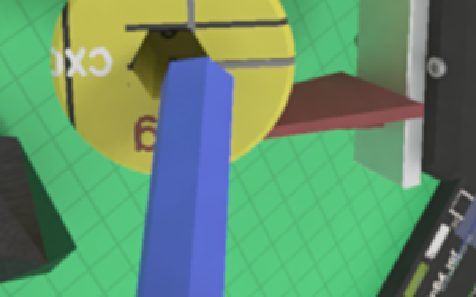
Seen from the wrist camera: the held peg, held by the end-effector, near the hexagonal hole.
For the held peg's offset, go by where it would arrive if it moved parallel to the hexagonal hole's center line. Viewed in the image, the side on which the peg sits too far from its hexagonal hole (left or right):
Right

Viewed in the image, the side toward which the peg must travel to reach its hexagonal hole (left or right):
Left

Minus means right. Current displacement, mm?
-5.1 mm

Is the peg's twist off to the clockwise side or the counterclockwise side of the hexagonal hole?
counterclockwise

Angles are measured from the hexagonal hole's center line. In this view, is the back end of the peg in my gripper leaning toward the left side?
Yes

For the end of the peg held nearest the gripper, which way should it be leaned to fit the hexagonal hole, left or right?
right

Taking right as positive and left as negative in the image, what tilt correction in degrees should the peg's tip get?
-3°

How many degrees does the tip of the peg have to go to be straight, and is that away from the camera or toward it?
29°, away from the camera
